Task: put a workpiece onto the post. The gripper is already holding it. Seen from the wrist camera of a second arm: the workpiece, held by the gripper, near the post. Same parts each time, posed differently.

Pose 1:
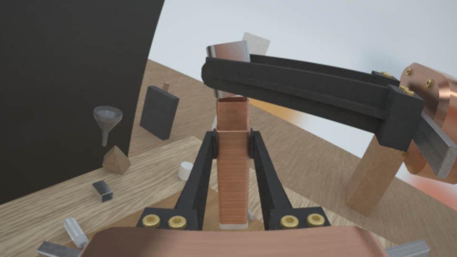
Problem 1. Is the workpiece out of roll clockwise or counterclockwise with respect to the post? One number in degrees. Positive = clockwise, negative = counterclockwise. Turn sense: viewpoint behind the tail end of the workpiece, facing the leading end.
-12
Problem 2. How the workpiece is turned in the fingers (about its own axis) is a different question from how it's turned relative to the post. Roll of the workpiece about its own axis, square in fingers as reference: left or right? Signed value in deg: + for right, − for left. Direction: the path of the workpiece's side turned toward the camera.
+32
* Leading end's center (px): (234, 93)
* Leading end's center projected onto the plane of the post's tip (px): (234, 98)

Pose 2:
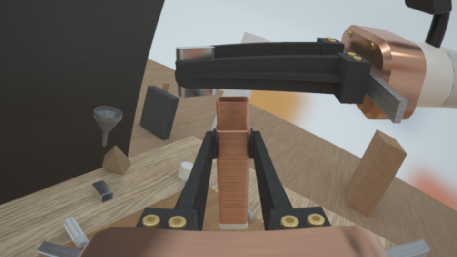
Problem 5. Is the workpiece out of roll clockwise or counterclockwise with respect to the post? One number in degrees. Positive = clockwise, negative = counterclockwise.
-18
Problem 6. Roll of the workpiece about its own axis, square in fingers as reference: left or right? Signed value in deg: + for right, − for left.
+18
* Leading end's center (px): (195, 93)
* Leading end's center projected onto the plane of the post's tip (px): (195, 94)

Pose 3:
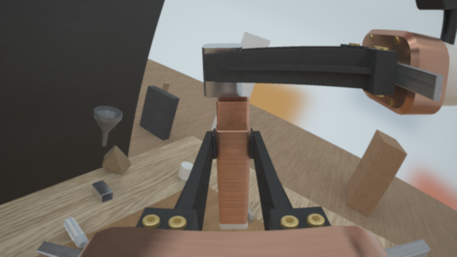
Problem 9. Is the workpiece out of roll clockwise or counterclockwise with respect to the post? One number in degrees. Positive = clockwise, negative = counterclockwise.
0
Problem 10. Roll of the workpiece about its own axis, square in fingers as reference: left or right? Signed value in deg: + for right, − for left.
0
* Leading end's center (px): (223, 92)
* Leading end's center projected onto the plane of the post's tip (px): (223, 95)

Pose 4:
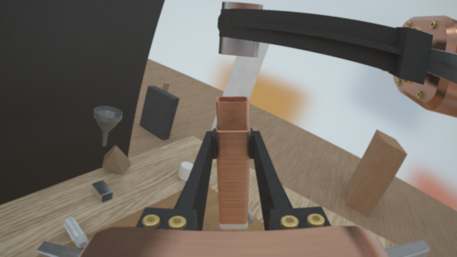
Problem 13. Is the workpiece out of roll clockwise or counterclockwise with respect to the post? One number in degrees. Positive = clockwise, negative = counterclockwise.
+2
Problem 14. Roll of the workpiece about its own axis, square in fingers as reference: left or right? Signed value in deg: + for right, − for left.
+11
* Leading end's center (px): (238, 54)
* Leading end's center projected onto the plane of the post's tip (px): (238, 96)

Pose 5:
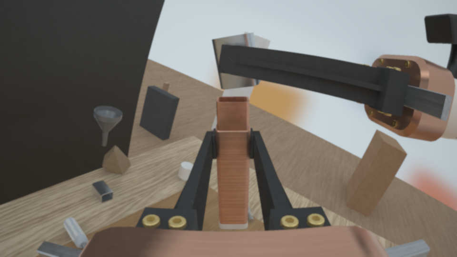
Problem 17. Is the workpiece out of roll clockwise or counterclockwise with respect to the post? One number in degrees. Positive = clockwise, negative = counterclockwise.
+14
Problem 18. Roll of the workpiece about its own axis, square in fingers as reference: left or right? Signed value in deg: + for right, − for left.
-15
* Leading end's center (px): (241, 84)
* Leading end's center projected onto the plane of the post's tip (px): (241, 96)
